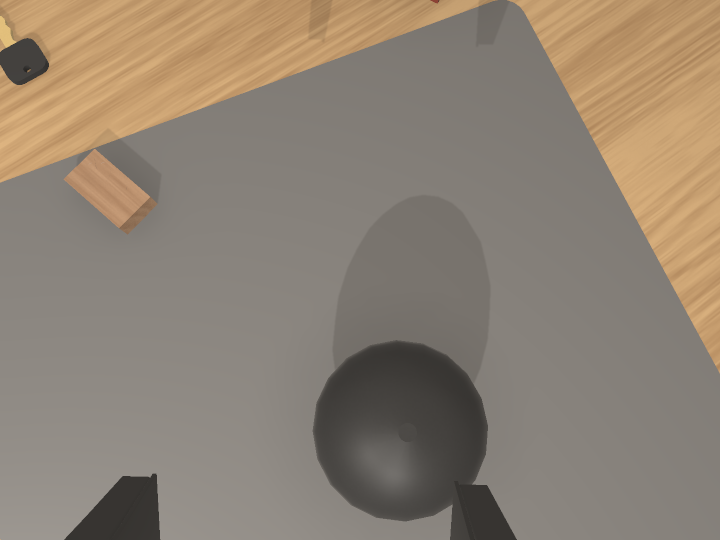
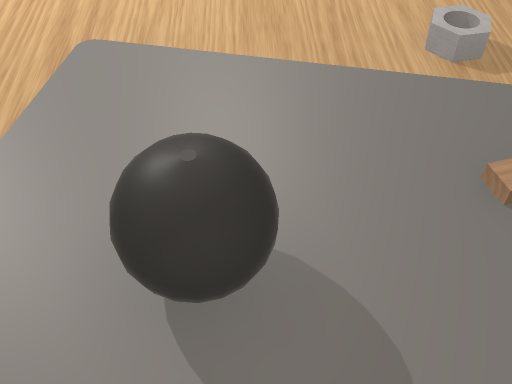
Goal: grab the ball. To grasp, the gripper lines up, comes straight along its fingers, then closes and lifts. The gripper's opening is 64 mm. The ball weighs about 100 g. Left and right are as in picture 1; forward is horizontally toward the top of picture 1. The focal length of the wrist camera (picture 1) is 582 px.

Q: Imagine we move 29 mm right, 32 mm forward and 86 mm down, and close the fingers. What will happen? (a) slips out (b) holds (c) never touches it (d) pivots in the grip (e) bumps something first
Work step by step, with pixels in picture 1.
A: Open fingertips: (317, 373) and (487, 377)
Their height above the table: 54 mm
Way in: clear.
The fingers overlap it by 20 mm from their tips.
They meet a corner or a slope.
That's too steep for friction to hold.
Answer: a
